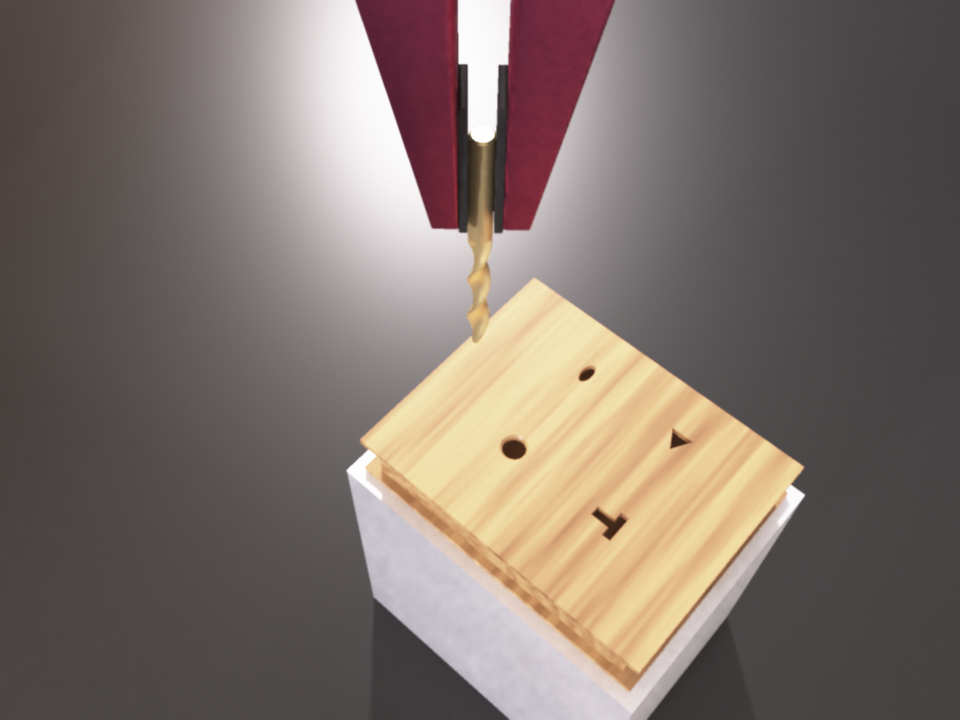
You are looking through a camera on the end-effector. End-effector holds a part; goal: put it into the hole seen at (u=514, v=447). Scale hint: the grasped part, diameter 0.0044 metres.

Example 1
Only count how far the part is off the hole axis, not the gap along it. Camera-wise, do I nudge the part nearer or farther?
nearer

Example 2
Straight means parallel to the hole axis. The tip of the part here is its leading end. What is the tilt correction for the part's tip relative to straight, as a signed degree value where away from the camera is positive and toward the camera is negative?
+2°

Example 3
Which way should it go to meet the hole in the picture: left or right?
Right
